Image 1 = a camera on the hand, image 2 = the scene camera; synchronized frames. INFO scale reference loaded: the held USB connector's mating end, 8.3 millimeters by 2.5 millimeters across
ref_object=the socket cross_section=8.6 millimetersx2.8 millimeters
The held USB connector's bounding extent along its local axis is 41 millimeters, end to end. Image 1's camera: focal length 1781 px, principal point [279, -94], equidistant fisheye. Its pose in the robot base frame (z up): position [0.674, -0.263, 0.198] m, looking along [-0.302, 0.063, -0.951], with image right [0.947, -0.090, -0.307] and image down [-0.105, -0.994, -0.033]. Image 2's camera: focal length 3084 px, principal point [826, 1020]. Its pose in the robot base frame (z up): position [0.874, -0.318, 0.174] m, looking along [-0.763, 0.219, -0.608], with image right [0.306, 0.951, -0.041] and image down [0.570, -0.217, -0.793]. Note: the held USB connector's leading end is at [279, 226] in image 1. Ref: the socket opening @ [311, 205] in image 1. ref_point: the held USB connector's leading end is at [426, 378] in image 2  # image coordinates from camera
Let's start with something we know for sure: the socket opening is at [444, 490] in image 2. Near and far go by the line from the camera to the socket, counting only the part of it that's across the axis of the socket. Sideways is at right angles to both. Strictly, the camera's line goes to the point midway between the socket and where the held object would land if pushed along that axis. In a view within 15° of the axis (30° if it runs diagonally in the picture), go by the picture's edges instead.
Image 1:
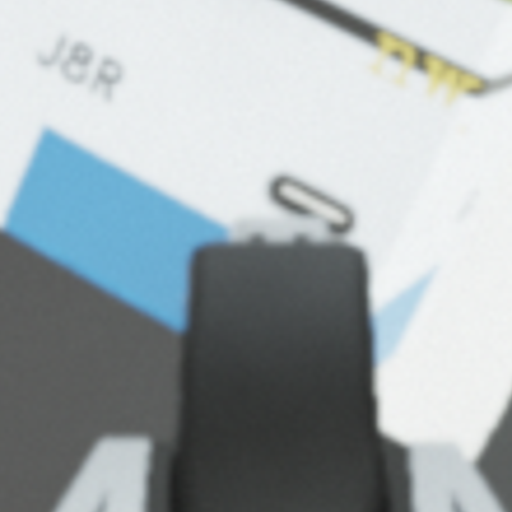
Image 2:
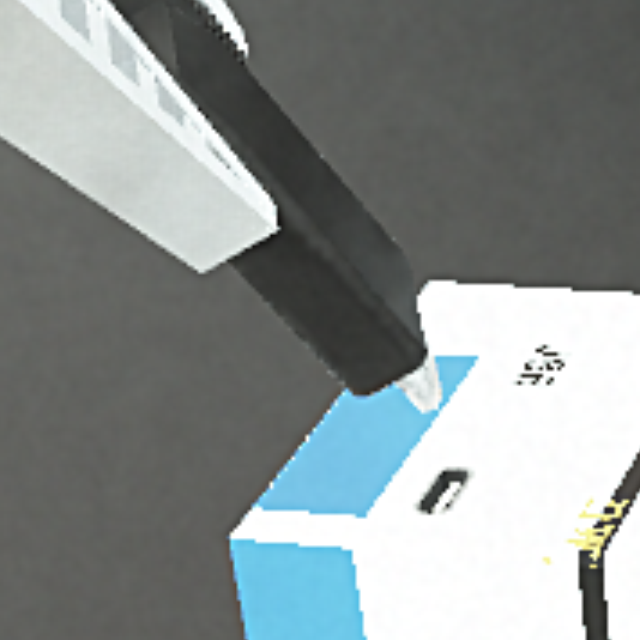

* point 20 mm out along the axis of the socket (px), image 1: [238, 236]
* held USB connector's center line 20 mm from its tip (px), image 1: [279, 381]
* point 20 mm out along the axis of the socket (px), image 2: [417, 281]
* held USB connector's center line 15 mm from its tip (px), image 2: [331, 270]
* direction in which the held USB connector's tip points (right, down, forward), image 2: [0.43, 0.43, 0.79]
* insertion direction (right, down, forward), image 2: [0.04, 0.79, 0.61]
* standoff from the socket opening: 11.3 mm
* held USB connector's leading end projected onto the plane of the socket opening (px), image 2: [441, 494]
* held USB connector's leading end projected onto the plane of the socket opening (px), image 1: [317, 208]

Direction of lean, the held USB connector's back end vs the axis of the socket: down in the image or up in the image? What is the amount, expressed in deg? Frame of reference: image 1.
down, 32 degrees

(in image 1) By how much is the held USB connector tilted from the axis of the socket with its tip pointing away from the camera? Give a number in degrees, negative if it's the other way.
+3

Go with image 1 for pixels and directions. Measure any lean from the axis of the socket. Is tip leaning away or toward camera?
away

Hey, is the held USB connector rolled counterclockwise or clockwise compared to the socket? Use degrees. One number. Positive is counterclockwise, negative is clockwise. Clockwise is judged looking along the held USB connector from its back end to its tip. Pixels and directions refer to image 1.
+21

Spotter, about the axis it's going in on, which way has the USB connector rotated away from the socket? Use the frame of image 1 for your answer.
Counterclockwise
